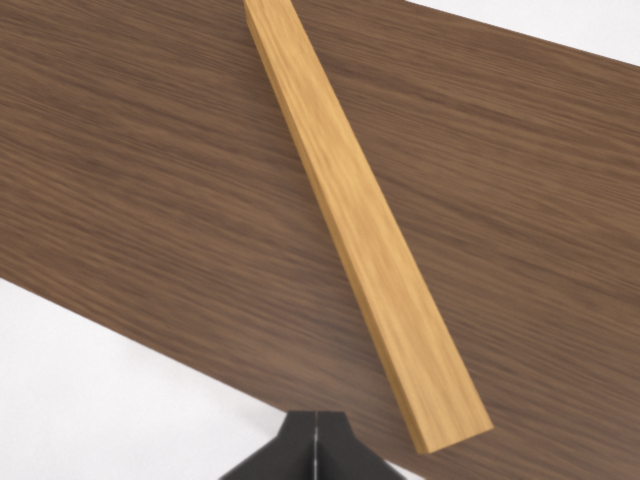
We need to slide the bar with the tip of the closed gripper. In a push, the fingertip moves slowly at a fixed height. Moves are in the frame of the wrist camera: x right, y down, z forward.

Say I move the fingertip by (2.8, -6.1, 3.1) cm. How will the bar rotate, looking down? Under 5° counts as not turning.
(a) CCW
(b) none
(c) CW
a

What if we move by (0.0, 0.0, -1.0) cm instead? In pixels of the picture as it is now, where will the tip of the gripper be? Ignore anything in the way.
(315, 459)

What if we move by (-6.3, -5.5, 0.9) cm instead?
(130, 268)

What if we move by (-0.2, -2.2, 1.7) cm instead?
(310, 359)

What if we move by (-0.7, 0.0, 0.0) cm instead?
(293, 442)
